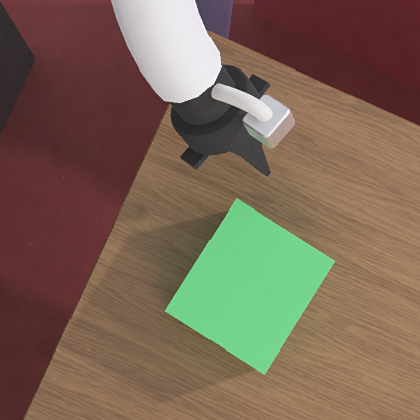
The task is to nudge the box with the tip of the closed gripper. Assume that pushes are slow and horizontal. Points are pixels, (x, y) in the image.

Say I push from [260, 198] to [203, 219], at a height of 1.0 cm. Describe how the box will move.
It slides, and turns counterclockwise by about 20° (seen from above).
